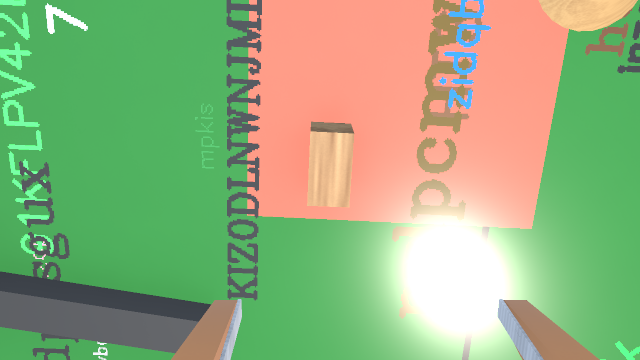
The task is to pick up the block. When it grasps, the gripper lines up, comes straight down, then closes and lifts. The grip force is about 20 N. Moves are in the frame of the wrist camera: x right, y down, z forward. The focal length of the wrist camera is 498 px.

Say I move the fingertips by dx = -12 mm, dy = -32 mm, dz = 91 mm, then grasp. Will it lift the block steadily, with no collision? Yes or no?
Yes

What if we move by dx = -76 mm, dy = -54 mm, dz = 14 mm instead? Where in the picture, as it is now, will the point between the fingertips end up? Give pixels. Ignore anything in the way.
[138, 134]

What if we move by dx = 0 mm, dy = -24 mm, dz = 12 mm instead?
[366, 225]
